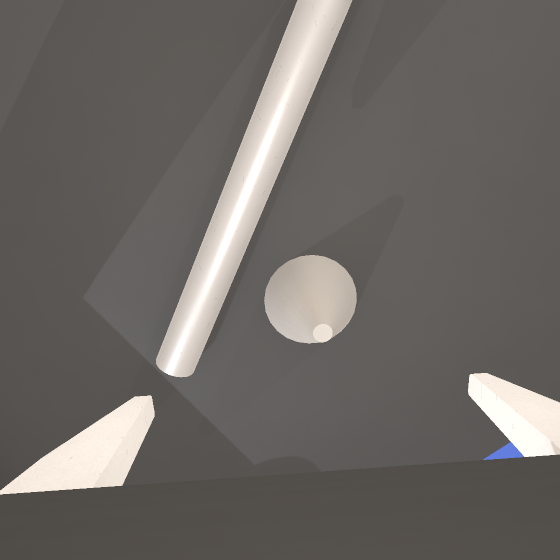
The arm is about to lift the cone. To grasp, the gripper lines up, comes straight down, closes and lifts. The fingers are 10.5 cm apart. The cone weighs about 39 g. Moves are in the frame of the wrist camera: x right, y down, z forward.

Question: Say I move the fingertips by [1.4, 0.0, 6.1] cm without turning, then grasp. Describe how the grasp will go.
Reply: The fingers miss it, and close on air.
